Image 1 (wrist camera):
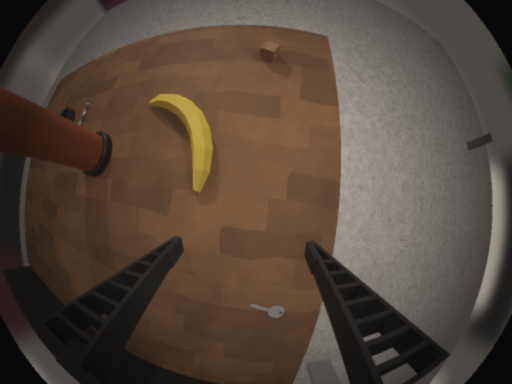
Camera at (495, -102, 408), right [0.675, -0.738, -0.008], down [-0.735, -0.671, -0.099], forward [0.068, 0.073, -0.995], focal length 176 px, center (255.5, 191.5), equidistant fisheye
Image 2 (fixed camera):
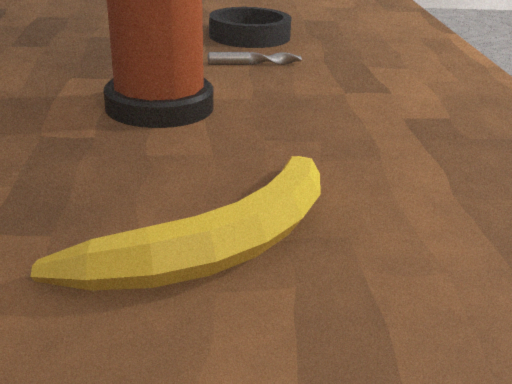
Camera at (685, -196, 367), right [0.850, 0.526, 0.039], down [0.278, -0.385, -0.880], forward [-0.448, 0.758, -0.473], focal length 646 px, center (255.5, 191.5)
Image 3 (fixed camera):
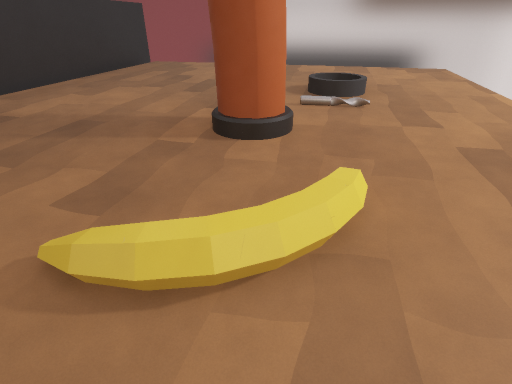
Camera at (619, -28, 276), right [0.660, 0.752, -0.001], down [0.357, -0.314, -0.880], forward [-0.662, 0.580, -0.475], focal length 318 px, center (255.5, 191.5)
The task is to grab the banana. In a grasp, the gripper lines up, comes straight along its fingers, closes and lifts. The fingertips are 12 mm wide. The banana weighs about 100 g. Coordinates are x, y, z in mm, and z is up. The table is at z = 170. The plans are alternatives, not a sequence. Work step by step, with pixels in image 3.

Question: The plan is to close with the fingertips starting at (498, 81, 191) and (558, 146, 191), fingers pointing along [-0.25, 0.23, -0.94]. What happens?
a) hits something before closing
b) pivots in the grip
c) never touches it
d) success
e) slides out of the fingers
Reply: Open fingertips: (258, 188) and (413, 189)
Their height above the table: 21 mm
Way in: clear.
The fingers overlap it by 9 mm from their tips.
They meet a corner or a slope.
That's too steep for friction to hold.
Answer: e

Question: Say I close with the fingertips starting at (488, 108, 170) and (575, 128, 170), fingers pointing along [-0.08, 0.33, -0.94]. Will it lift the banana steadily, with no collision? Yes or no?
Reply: Open fingertips: (279, 197) and (420, 244)
Their height above the table: 0 mm
Way in: a finger hits the table at (269, 199).
Answer: No
